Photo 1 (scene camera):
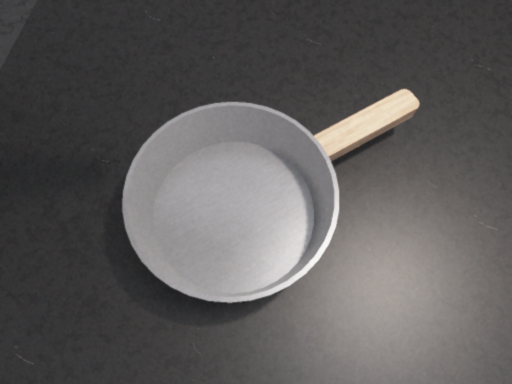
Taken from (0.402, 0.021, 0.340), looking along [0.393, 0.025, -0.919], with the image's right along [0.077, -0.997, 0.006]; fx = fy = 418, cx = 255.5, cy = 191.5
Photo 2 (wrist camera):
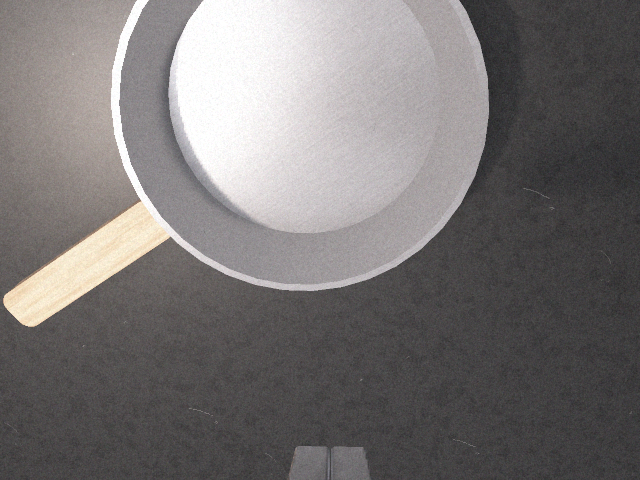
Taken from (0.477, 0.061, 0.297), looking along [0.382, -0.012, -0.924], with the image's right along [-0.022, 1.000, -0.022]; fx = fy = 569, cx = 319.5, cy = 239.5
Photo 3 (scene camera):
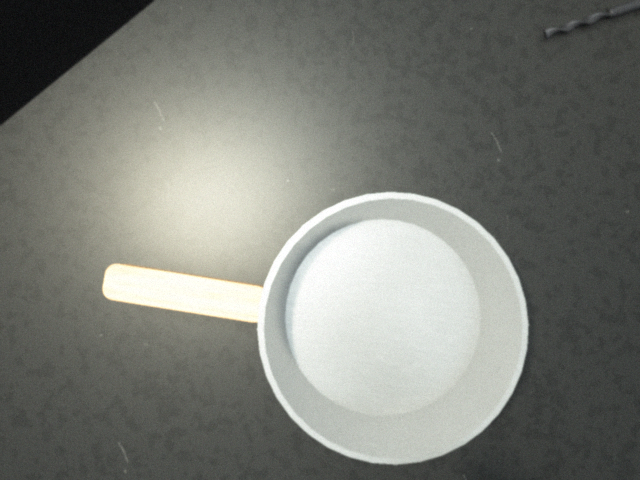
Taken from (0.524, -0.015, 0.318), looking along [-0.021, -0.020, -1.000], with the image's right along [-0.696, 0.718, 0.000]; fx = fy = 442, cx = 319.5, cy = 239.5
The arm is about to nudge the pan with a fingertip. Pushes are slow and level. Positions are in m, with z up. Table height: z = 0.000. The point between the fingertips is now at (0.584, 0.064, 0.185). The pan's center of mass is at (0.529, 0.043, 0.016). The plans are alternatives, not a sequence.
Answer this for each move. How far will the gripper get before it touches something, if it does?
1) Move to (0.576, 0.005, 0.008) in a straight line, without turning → About 0.172 m
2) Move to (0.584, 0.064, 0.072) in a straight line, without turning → All the way
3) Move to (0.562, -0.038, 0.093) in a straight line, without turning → All the way
